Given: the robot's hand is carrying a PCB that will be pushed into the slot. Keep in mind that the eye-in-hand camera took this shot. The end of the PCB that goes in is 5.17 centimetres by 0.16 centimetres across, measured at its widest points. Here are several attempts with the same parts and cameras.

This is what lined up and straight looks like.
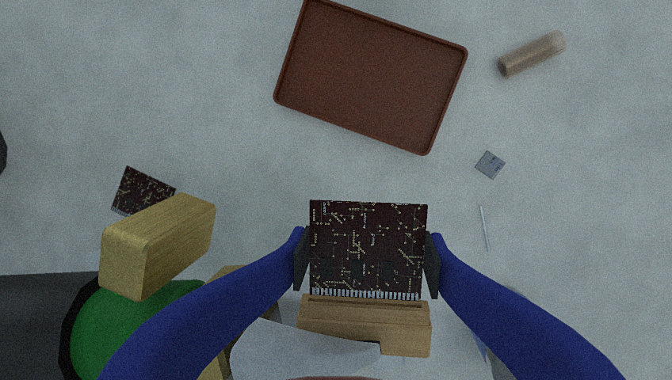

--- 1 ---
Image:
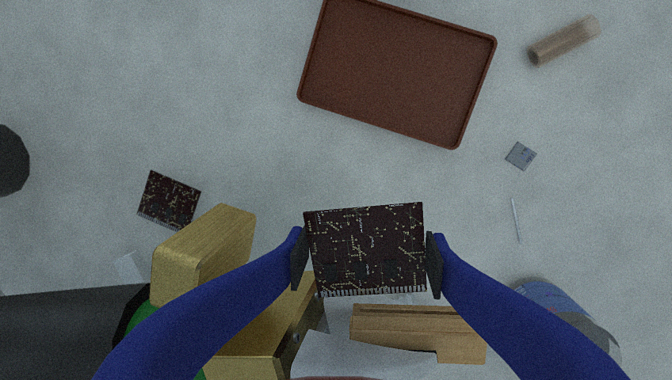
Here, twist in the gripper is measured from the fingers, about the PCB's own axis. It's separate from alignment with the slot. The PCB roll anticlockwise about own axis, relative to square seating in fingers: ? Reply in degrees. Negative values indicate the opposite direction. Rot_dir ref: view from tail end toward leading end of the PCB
1
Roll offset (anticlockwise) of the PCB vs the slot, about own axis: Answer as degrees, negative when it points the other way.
0
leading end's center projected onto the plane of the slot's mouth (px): [371, 303]
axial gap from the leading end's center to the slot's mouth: 5.4 mm

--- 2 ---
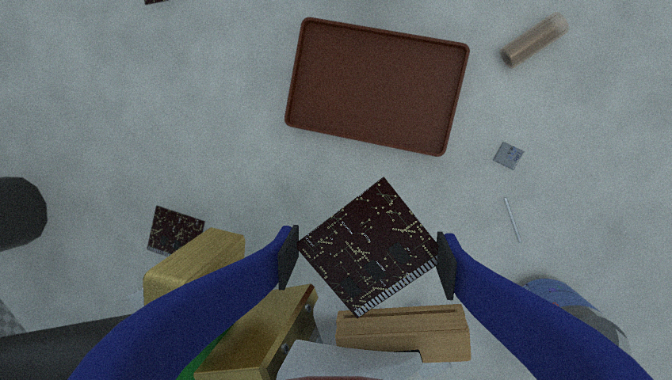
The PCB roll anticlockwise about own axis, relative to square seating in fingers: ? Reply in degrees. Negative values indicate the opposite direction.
-1
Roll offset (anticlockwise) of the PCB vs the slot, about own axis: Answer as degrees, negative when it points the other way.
1
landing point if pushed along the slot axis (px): [404, 316]
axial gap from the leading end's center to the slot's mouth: 14.7 mm
